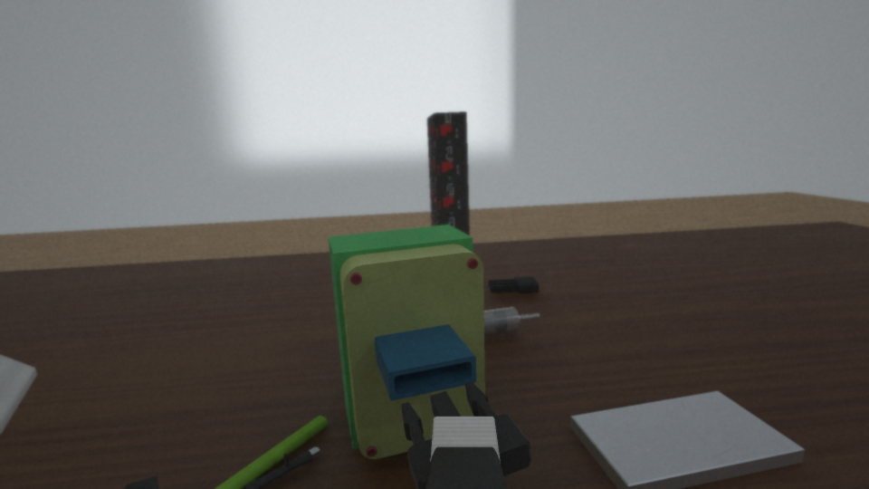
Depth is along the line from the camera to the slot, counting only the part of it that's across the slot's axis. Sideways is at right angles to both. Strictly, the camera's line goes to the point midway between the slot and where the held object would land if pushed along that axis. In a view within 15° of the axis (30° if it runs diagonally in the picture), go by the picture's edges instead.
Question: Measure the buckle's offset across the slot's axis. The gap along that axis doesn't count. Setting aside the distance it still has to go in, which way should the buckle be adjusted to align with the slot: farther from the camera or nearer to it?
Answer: Nearer
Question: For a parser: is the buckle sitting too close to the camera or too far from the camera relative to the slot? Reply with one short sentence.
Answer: It is too far from the camera.
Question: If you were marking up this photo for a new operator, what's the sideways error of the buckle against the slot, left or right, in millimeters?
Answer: Left, 2.7 mm
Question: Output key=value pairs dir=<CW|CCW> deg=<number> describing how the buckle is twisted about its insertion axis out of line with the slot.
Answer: dir=CCW deg=6
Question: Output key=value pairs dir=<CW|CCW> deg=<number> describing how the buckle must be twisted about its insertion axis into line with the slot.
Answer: dir=CW deg=6
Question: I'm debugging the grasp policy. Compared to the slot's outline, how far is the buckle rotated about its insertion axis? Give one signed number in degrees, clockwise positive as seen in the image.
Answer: -6°
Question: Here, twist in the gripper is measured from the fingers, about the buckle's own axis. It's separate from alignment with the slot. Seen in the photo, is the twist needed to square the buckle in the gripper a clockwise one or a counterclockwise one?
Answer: It's a clockwise twist.
